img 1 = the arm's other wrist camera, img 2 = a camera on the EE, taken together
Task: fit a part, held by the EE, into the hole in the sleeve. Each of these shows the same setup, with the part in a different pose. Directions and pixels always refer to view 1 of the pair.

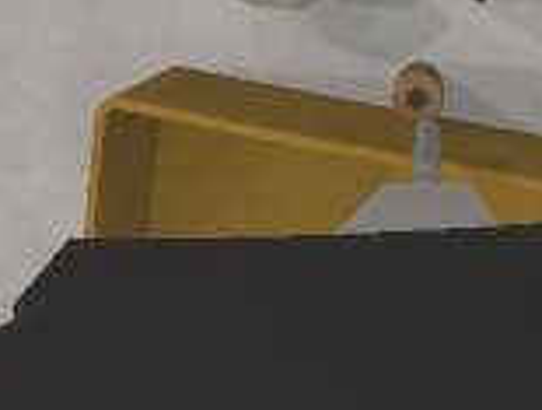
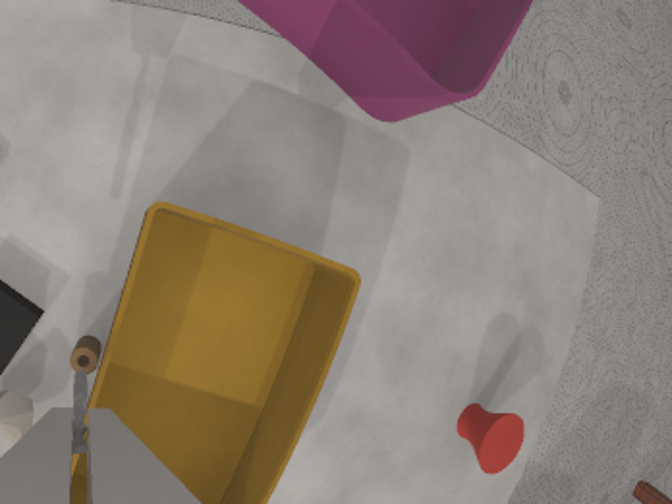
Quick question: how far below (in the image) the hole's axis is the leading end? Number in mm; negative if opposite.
+1.5
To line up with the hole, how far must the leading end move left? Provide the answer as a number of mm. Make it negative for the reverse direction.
+2.8
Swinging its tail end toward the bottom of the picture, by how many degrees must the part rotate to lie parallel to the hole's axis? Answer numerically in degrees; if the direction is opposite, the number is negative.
-7
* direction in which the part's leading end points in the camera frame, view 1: [0.02, -0.25, 0.97]

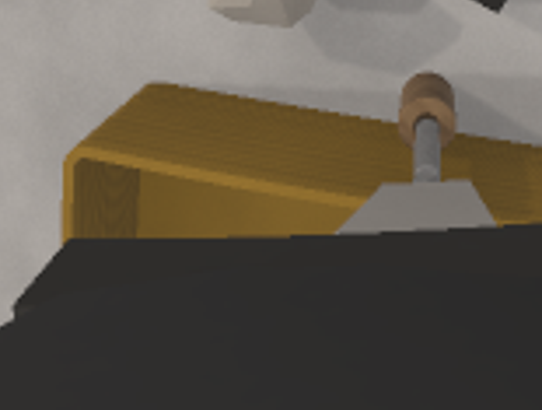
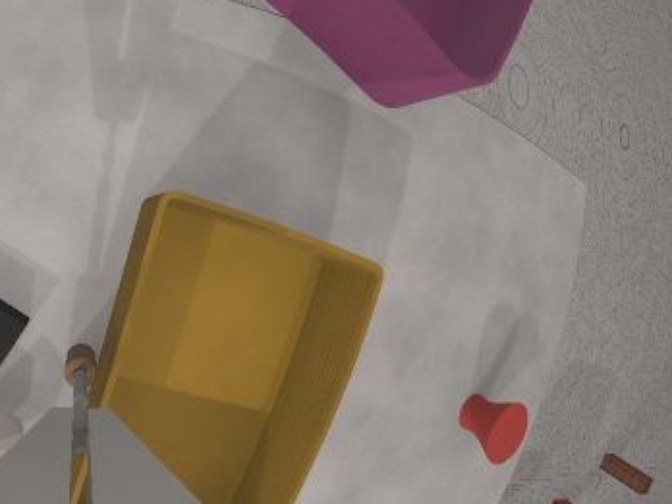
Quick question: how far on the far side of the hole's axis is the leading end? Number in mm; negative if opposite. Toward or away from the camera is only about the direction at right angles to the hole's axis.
+0.1
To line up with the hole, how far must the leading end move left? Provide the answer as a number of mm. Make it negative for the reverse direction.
+0.1
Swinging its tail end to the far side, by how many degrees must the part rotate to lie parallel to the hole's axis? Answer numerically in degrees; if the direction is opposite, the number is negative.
-1
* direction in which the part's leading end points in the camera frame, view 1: [0.02, -0.25, 0.97]

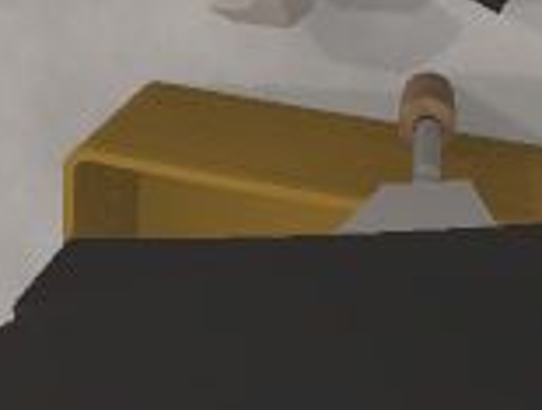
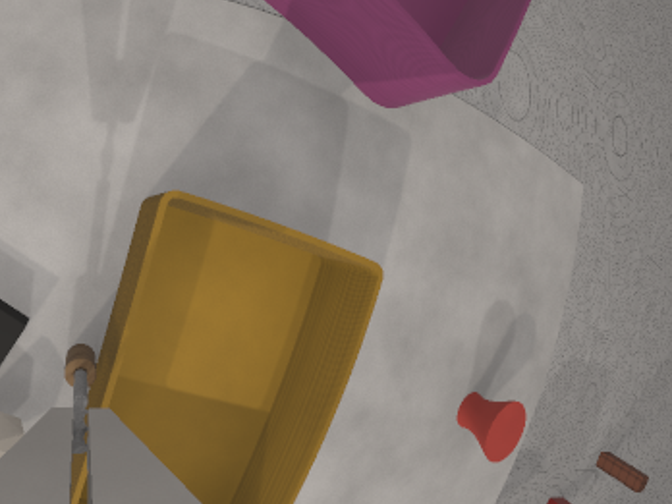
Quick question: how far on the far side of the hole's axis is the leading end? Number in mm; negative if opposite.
0.0
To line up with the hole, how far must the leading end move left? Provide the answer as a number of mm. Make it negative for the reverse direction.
0.0
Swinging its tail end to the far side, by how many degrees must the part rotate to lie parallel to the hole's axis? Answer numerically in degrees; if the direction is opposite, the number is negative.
0
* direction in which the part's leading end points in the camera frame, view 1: [0.02, -0.25, 0.97]

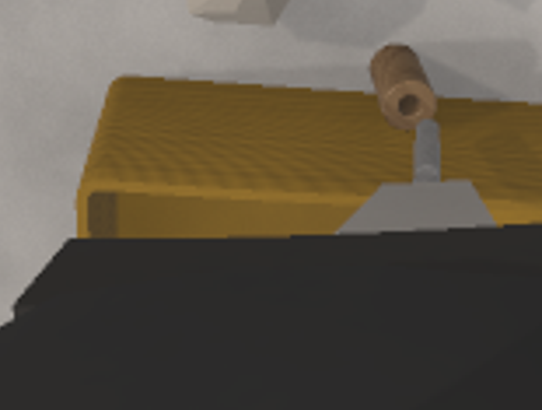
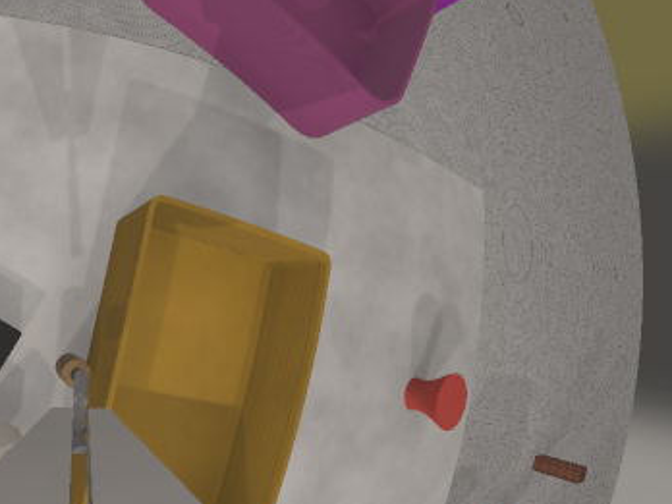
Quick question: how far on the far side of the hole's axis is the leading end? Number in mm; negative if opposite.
-0.8
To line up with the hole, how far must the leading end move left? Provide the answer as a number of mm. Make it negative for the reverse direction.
+1.9
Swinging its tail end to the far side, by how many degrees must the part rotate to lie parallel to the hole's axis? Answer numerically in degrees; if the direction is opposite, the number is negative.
+13
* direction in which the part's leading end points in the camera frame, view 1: [0.02, -0.25, 0.97]
